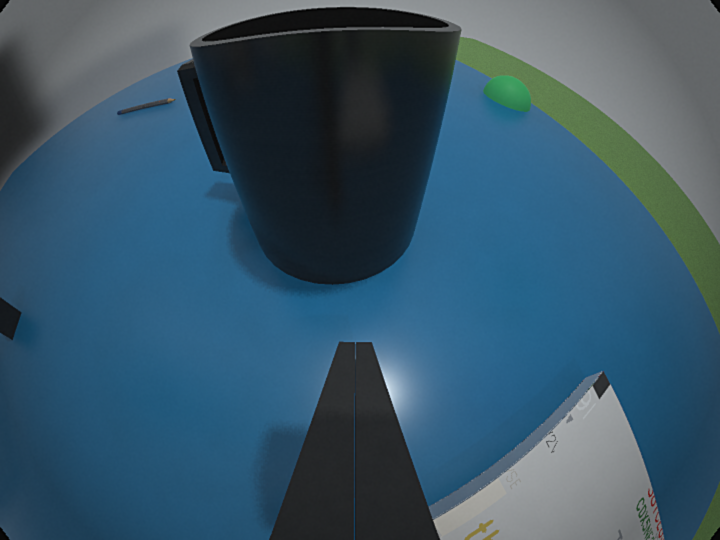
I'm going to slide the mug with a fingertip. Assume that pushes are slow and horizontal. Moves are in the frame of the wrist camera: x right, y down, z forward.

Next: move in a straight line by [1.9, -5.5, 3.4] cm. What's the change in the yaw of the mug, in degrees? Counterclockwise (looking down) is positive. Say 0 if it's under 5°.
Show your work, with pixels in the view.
The push goes from [355, 355] to [399, 210].
In the view, it goes mostly up.
The center of mass is at [317, 145]. Projected to the push's height, it's at [321, 192].
The push's line passes right of the center of mass.
Pushing up, right of the center of mass, turns it counterclockwise.
Answer: 27
